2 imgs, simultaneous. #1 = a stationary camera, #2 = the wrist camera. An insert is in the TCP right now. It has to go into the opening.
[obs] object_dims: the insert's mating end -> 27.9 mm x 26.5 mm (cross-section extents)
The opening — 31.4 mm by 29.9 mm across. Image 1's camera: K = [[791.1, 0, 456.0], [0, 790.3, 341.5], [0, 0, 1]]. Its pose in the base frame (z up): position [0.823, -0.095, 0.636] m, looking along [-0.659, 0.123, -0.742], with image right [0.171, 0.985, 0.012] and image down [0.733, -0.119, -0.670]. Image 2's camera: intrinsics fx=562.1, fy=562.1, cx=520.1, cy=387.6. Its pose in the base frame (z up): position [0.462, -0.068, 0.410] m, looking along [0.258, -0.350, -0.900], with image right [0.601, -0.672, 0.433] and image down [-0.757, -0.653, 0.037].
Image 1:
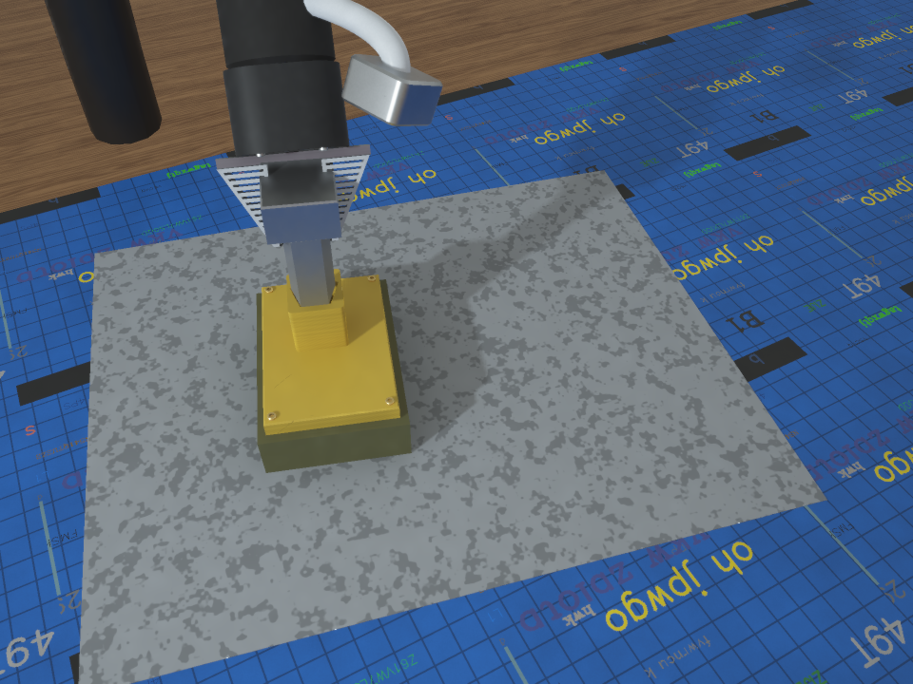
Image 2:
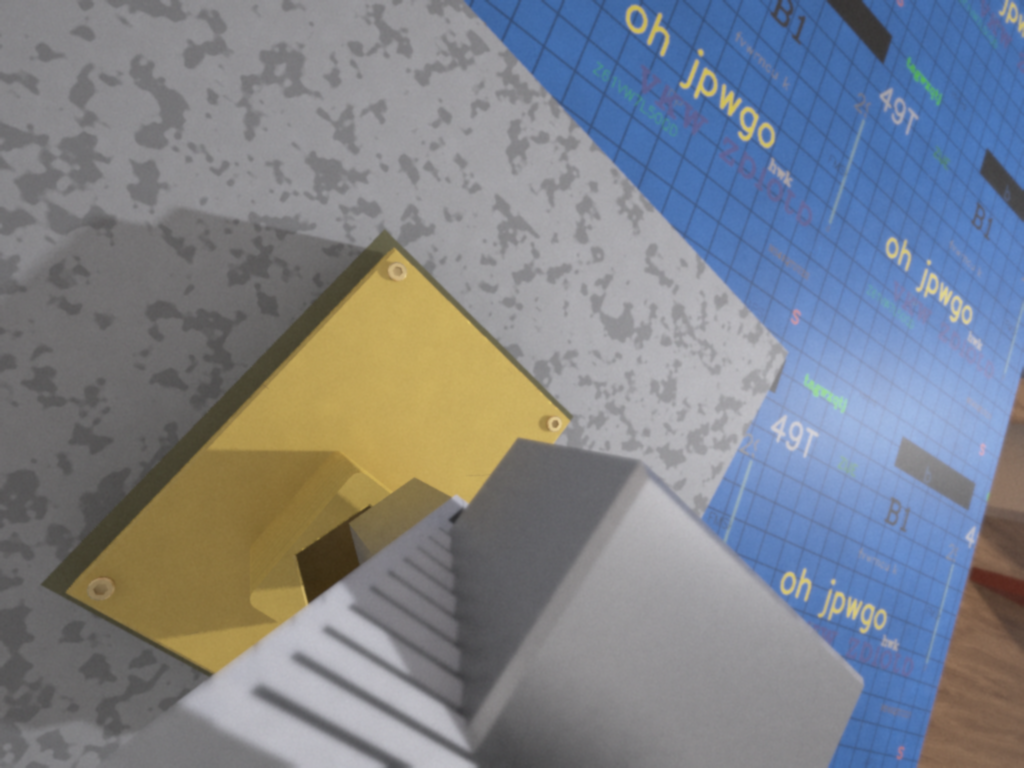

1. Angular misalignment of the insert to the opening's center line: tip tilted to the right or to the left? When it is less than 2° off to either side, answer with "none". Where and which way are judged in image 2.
none
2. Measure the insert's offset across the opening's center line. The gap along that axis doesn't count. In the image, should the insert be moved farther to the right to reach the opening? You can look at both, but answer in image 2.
No
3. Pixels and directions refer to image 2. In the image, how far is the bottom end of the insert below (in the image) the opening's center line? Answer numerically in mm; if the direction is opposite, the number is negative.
-10
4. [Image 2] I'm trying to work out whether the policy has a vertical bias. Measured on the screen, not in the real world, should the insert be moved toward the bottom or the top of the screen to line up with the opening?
Bottom
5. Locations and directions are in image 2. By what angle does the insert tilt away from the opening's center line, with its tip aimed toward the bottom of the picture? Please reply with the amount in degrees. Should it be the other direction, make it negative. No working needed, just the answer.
2
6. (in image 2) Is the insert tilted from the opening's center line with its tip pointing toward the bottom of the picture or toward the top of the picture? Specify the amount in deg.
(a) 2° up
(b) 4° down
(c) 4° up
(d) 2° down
d
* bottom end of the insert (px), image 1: (313, 292)
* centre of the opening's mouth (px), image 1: (314, 290)
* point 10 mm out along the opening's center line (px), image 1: (312, 279)
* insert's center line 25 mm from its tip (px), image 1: (309, 263)
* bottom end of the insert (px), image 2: (409, 541)
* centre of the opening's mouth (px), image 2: (362, 573)
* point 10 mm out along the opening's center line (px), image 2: (370, 588)
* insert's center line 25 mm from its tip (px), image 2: (444, 573)
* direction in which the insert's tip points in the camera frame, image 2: [-0.44, 0.00, 0.90]
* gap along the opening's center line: 11 mm
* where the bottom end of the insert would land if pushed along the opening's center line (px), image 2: (398, 528)
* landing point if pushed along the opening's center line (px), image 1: (316, 304)
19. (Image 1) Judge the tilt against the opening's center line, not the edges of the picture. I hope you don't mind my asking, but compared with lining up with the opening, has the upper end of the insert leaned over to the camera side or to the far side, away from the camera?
Camera side
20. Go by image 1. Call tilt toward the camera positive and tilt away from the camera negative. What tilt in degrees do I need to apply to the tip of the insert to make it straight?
+2°
